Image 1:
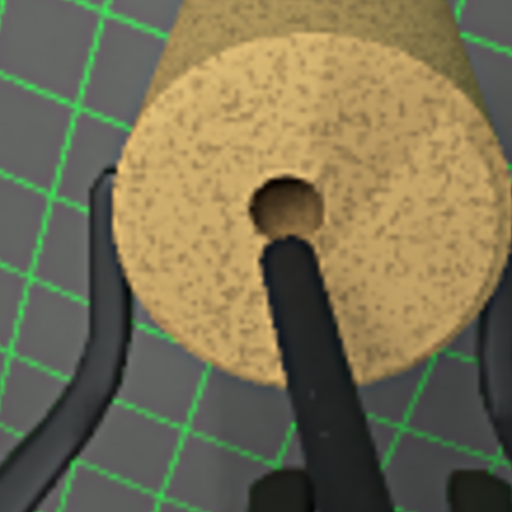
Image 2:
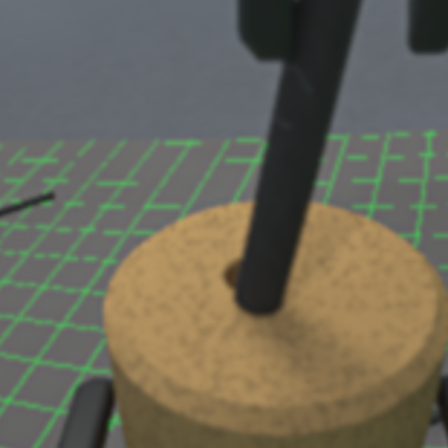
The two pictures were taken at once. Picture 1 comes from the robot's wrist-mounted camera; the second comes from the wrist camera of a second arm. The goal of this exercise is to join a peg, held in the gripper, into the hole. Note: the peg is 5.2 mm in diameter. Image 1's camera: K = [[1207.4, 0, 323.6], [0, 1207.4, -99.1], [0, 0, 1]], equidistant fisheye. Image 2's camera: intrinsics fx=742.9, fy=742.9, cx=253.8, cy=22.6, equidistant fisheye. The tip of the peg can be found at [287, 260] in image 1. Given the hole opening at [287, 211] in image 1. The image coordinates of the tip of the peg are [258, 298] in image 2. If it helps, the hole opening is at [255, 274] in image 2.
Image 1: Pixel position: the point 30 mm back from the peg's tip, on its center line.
[347, 484]

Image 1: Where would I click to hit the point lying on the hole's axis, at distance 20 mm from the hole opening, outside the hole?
[279, 328]

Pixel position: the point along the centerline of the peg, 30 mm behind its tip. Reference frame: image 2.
[321, 32]

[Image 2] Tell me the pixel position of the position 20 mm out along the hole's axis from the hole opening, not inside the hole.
[256, 108]

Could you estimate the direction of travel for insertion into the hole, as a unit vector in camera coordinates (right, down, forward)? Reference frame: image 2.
[0.00, 0.94, 0.35]

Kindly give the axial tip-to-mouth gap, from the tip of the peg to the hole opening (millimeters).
0.6 mm

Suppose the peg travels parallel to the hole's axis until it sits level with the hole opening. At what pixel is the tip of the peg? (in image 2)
[258, 302]

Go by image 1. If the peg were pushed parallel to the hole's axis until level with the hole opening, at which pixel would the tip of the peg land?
[287, 257]

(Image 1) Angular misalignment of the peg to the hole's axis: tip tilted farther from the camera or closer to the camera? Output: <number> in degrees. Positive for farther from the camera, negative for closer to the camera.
-3.7

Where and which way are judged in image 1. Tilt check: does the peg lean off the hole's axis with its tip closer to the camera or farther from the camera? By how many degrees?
closer, 3.7°

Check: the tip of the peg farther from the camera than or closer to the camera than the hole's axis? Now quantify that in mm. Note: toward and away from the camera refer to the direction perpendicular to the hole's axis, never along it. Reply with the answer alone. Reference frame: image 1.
farther, 4.6 mm

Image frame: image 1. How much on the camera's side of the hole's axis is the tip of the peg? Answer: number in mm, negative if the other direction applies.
-4.6

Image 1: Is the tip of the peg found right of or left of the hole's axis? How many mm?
right, 0.3 mm

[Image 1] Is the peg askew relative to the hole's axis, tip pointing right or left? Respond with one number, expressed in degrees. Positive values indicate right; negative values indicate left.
-9.7

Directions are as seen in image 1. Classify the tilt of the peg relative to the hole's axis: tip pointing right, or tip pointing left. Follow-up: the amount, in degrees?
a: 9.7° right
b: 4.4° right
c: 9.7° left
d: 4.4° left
c
